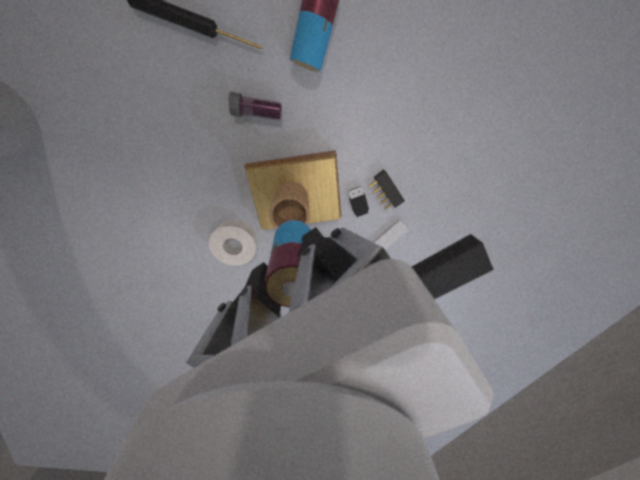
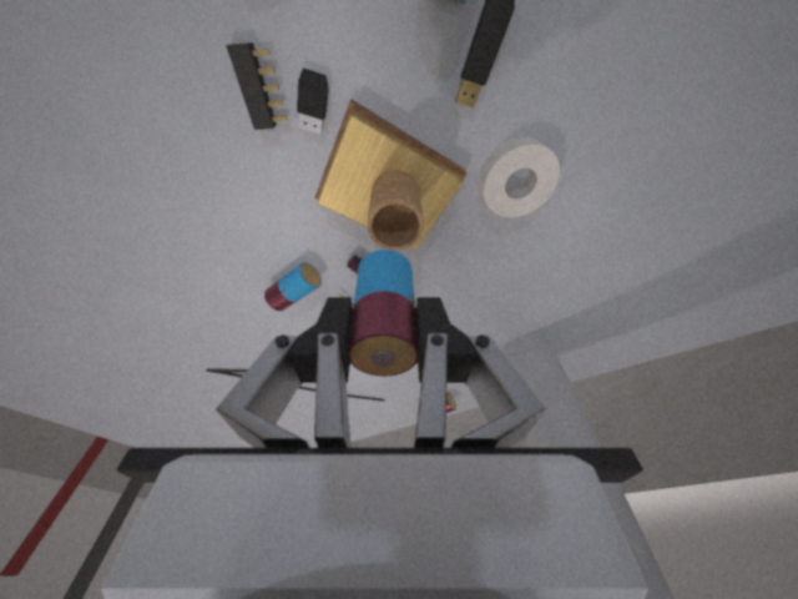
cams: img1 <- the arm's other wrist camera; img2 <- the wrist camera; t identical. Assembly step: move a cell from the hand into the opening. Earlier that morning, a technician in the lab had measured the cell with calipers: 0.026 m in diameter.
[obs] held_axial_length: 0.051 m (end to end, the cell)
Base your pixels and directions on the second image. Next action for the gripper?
Shift the cell 5 mm right and 1 mm away from the camera. Then guide it straight in.
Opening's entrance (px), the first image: [289, 215]
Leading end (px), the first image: [294, 238]
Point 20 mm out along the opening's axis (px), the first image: [288, 225]
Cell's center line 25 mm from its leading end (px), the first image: [293, 259]
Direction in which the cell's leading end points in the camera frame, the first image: [-0.05, -0.49, 0.87]
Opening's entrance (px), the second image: [395, 226]
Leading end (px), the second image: [385, 271]
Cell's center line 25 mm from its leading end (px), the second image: [384, 308]
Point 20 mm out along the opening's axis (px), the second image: [395, 245]
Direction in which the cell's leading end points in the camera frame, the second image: [0.00, -0.70, 0.72]
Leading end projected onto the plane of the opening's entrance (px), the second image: [386, 225]
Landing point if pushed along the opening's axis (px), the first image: [295, 212]
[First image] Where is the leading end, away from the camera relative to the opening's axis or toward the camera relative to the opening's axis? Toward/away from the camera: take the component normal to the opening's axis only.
Toward
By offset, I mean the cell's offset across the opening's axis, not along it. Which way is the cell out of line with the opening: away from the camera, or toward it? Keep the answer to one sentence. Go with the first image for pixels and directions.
It is out of line toward the camera.
